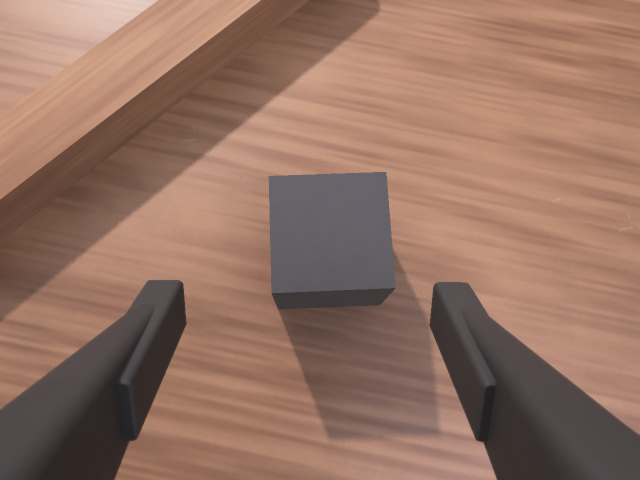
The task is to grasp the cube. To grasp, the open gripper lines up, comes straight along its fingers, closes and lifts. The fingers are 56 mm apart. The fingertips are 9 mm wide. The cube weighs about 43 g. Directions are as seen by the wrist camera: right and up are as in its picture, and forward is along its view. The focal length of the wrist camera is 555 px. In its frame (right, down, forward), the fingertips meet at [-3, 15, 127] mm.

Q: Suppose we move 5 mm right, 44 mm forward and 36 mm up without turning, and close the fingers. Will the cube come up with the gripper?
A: Yes

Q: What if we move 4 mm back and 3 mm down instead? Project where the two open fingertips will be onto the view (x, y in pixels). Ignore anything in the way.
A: [180, 317] and [434, 319]

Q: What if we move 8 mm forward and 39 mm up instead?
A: [192, 136] and [424, 139]
